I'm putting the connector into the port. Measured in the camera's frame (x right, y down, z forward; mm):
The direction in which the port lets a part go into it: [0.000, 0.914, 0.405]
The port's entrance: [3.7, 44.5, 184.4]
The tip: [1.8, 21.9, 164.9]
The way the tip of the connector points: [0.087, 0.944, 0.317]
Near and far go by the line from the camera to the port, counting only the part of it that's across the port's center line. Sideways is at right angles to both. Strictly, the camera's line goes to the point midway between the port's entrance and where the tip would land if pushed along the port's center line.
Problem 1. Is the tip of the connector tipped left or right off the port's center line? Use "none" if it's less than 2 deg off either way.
right

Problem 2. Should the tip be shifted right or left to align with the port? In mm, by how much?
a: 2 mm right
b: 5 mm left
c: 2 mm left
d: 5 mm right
a

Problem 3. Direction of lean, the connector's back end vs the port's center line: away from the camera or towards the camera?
away

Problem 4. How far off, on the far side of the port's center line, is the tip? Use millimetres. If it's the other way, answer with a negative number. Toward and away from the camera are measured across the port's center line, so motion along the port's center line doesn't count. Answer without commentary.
-9
